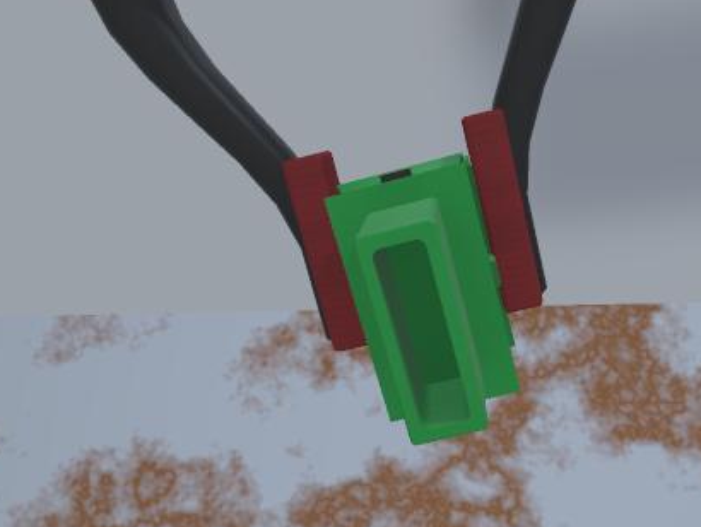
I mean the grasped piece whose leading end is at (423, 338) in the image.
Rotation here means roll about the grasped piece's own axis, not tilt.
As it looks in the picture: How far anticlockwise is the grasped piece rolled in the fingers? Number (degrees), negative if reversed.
+1
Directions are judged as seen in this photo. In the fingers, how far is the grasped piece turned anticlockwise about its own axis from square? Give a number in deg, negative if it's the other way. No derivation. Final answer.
+1
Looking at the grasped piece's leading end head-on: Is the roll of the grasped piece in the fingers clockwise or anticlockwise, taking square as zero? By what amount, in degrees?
1° anticlockwise
